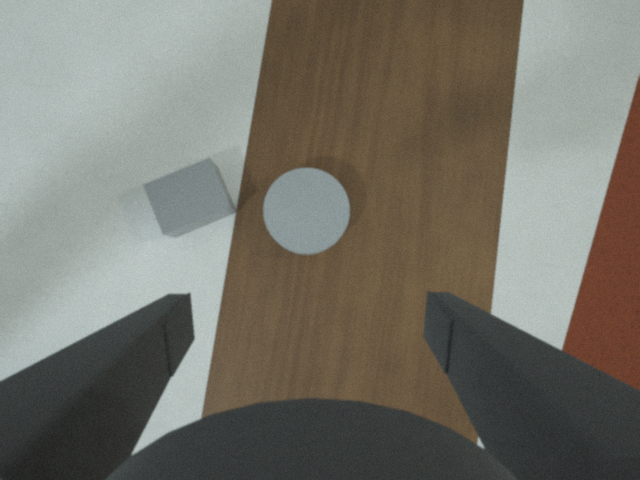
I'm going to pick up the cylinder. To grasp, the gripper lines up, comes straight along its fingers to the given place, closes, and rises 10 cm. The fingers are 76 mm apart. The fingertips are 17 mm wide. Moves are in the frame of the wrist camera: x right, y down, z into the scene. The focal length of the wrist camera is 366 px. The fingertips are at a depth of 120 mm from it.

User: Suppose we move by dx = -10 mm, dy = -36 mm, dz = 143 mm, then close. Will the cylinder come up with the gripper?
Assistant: Yes

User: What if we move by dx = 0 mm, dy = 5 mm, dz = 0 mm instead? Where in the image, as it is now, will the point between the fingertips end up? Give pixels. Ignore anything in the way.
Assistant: [310, 329]

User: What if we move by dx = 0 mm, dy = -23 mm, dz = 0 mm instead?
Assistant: [310, 245]

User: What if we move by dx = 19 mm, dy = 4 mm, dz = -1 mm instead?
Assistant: [368, 326]

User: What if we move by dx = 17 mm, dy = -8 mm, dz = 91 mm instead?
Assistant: [343, 269]
